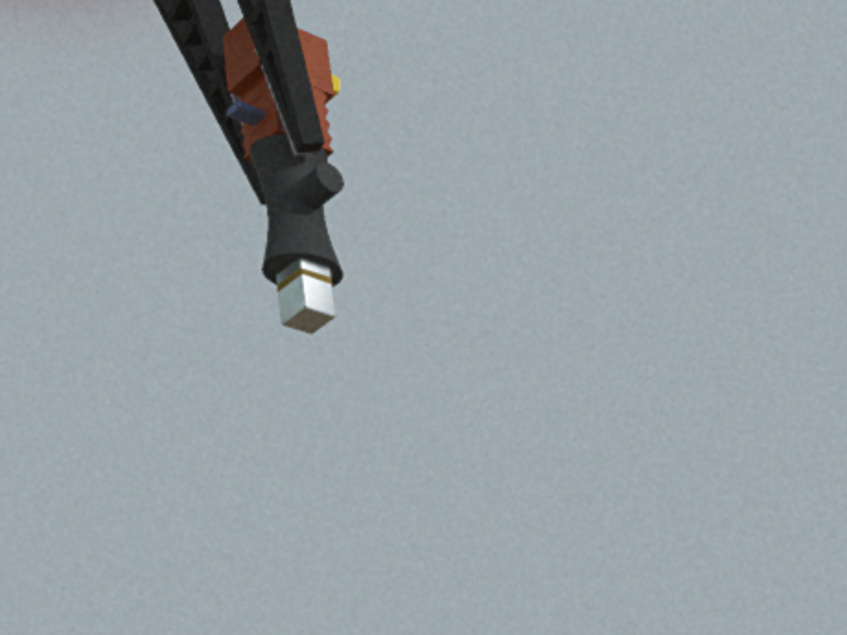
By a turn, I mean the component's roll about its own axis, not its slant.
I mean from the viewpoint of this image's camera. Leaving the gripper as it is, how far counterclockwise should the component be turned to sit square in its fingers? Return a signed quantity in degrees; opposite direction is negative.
15

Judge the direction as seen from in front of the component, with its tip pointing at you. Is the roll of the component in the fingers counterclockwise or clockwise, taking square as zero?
Clockwise

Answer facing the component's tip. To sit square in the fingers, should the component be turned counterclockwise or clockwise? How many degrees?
15° counterclockwise
